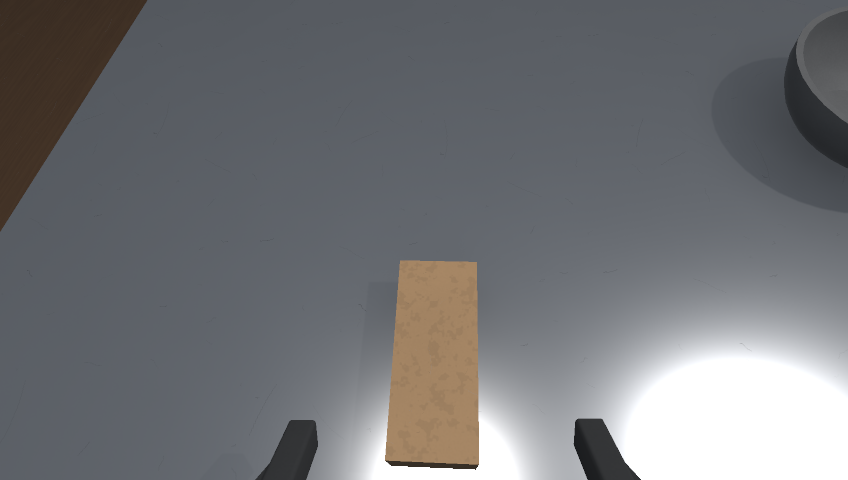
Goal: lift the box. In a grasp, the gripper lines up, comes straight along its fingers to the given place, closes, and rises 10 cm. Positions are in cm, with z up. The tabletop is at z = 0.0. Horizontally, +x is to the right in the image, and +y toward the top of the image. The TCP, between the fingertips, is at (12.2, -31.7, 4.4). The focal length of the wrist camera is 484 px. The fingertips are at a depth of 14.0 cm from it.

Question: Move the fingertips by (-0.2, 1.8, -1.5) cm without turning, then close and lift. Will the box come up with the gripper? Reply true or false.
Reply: false

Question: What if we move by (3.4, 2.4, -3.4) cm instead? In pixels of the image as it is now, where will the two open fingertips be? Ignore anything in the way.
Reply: (435, 376) and (635, 374)
